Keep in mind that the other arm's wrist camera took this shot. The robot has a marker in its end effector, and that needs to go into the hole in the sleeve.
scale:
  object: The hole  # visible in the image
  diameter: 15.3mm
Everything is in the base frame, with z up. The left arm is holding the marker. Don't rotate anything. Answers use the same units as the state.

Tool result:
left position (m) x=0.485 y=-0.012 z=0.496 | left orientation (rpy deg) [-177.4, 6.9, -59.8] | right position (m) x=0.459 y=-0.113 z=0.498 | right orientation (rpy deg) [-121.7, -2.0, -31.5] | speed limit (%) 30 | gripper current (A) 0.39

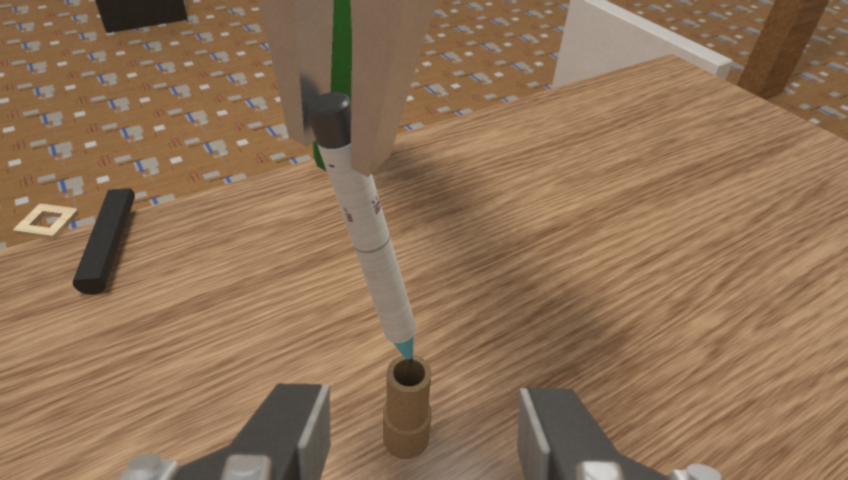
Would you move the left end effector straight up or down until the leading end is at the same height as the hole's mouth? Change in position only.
x=0.000 y=0.000 z=-0.005

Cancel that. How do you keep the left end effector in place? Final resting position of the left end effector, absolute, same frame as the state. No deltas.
x=0.485 y=-0.012 z=0.496

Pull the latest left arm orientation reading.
[-177.4, 6.9, -59.8]
